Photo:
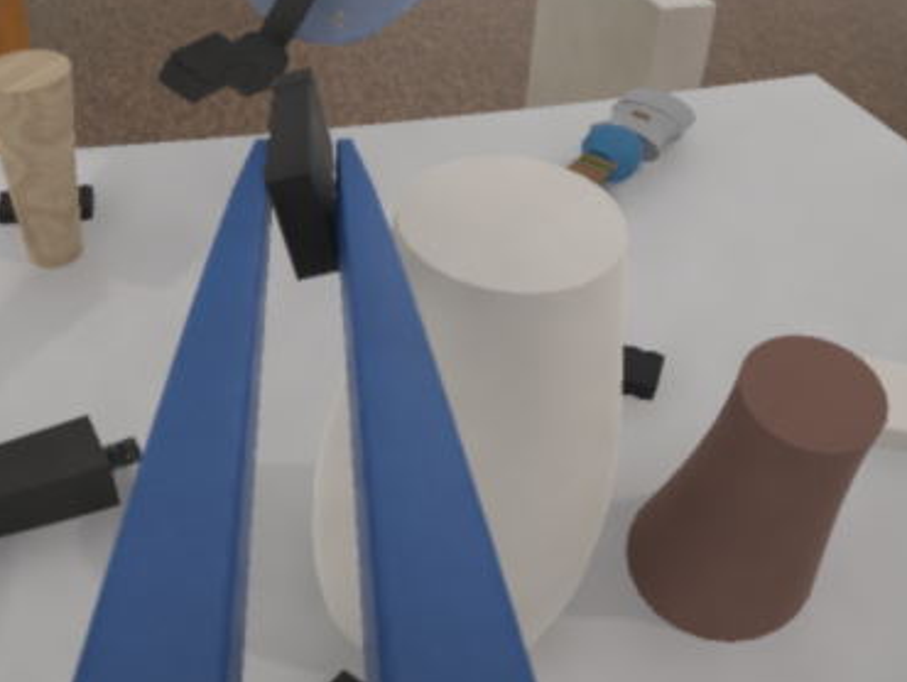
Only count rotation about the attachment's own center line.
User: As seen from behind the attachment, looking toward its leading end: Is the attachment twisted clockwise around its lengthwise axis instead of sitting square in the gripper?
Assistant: No

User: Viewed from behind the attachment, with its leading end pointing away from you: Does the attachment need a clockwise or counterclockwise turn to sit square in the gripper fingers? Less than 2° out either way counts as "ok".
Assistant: Clockwise
